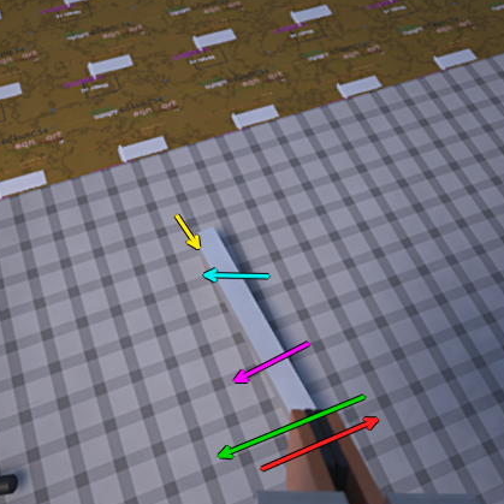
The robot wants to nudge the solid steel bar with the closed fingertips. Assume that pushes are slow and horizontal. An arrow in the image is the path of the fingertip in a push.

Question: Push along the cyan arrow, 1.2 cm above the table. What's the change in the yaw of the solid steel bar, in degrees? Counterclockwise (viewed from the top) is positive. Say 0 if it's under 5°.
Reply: 19
